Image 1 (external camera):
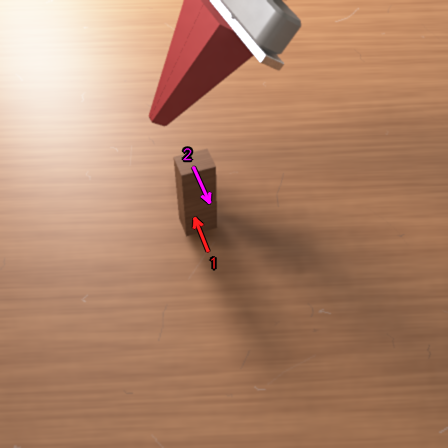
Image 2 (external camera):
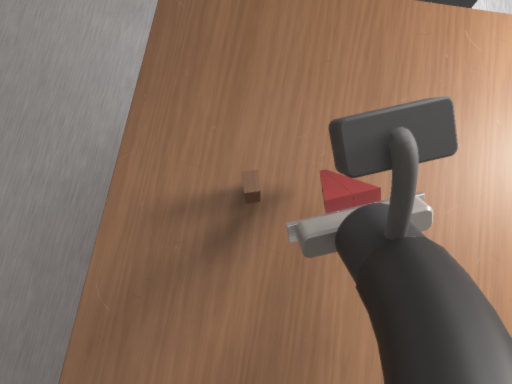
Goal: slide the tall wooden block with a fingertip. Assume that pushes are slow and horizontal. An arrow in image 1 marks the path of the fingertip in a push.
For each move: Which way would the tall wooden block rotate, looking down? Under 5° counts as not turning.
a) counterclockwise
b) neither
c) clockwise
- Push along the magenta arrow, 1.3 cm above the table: c
